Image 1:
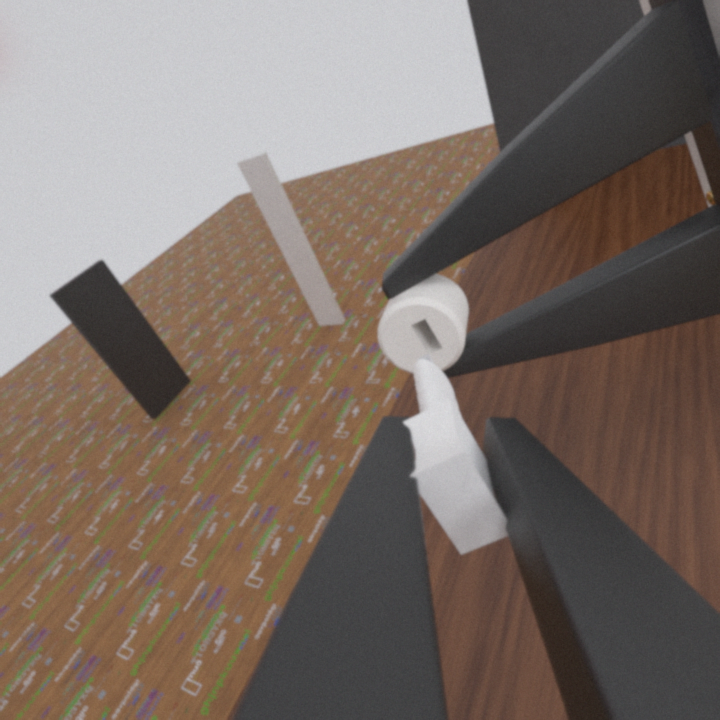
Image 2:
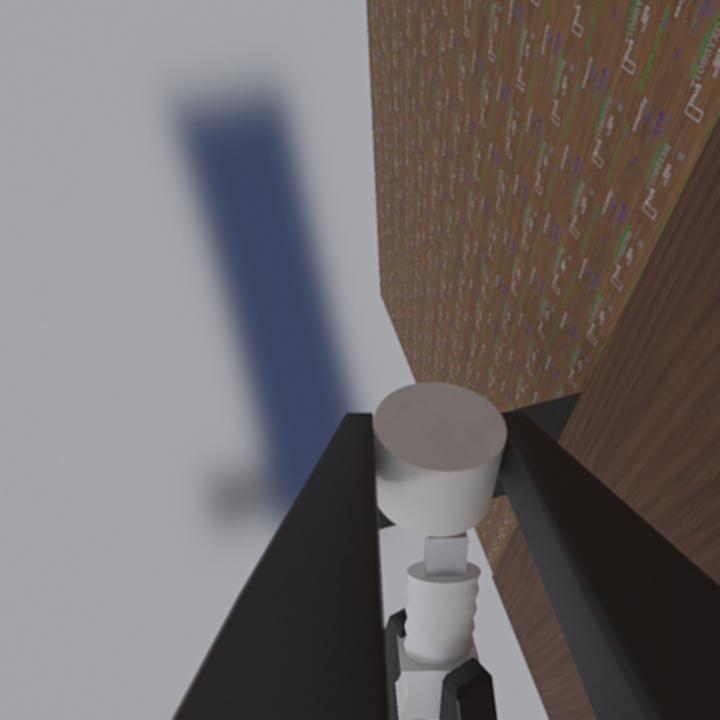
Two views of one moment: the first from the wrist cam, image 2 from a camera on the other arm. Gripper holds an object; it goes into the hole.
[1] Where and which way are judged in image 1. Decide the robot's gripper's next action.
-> Swing the object's back end 10.8° to the left and 8.8° further from the camera, pivoting on its tip. Shift the object 0.33 cm to the left and 0.35 cm nearer to the camera. Then push it straight in.
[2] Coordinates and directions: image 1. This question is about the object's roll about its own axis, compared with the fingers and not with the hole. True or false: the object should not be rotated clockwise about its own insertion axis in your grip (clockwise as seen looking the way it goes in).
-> False
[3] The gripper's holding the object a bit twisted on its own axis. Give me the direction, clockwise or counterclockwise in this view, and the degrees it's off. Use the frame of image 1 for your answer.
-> Counterclockwise, 30.6°
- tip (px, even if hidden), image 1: [430, 369]
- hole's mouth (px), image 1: [426, 336]
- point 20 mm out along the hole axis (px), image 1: [418, 370]
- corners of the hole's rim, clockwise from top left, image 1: [410, 325], [425, 318], [443, 348], [428, 354]
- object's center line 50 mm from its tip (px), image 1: [454, 471]
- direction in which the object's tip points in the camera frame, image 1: [0.03, -0.42, 0.91]
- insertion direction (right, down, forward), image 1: [0.23, -0.52, 0.82]
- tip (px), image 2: [446, 532]
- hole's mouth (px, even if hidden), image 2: [431, 499]
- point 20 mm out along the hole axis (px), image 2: [424, 550]
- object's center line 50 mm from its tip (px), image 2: [436, 673]
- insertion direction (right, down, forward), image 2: [0.00, -0.81, -0.59]
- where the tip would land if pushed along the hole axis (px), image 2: [452, 500]
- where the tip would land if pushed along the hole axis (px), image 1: [434, 348]
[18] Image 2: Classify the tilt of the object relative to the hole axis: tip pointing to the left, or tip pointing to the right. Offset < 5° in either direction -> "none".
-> none
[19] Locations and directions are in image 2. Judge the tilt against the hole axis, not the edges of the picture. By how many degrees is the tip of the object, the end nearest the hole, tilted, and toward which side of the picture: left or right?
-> 3.7° to the left
